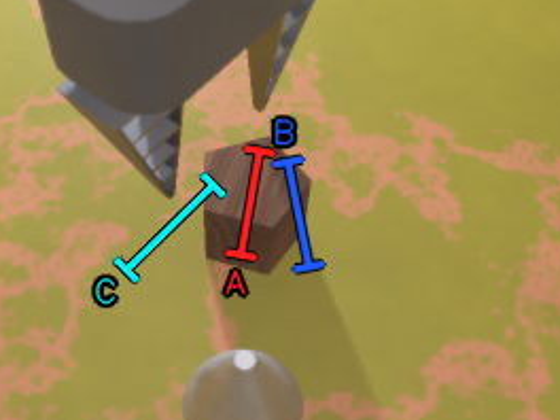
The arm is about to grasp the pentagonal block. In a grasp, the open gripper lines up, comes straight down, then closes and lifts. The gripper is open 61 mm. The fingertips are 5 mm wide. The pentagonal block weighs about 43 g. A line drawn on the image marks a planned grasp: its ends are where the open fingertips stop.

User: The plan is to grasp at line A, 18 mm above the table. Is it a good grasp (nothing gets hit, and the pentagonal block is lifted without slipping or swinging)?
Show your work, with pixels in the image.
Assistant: Open fingertips: (241, 254) and (259, 150)
Way in: clear.
The fingers overlap it by 24 mm from their tips.
Width at the pads: 48 mm
Once gripped, the pads press on it head-on.
Weight: about 43 g
Center of mass: (251, 206), 1 mm horizontally from the middle of where it's gripped
The pads can hold that.
Answer: Yes.
